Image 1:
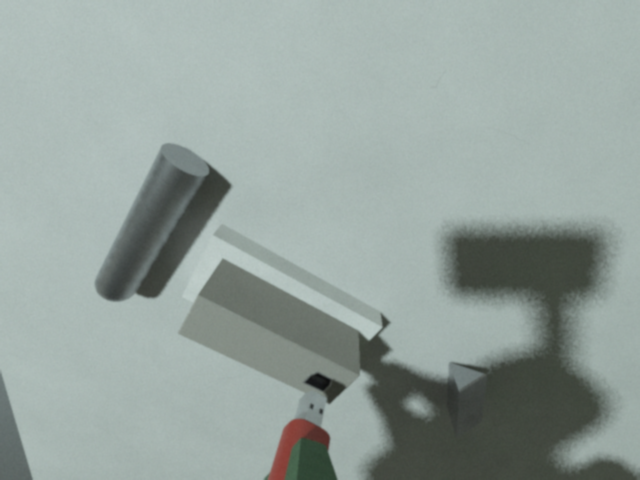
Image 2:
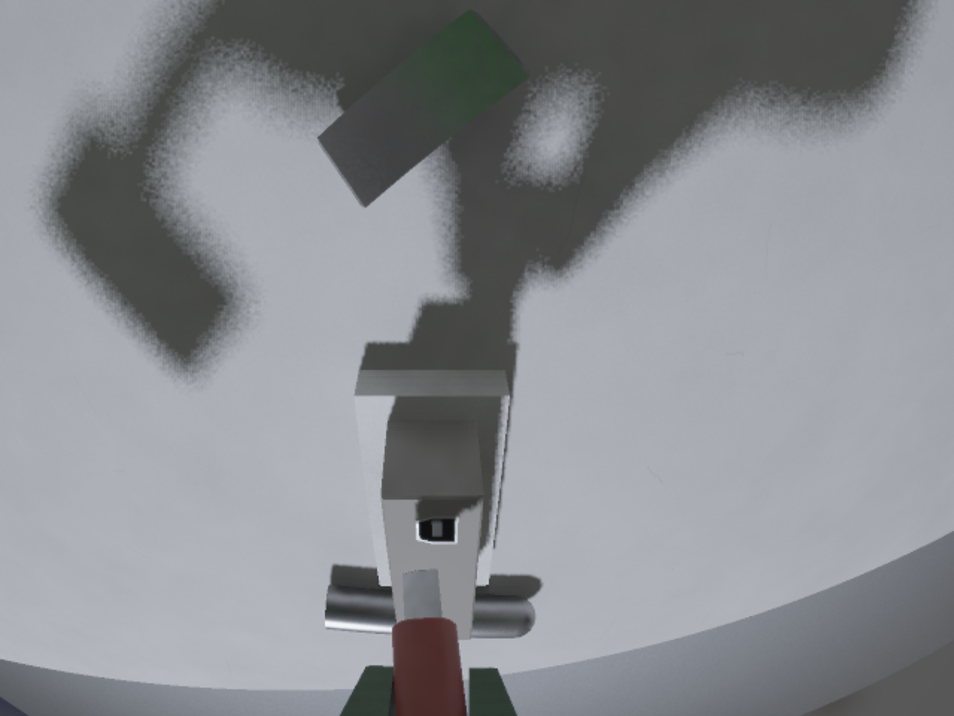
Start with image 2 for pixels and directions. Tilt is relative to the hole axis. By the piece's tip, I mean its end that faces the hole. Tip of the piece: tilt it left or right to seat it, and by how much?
Right by 3.5°

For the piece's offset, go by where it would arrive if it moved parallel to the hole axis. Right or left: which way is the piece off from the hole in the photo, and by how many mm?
Left, 3.5 mm

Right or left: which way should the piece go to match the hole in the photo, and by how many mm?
Right, 3.5 mm

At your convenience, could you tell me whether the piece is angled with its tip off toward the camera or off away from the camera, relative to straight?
Toward

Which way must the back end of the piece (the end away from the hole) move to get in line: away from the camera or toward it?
Toward it

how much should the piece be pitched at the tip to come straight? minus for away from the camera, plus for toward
-5.4°

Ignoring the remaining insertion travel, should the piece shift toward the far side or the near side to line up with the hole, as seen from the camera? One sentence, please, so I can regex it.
It should shift toward the near side.

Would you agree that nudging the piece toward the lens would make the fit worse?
No

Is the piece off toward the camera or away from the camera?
away from the camera
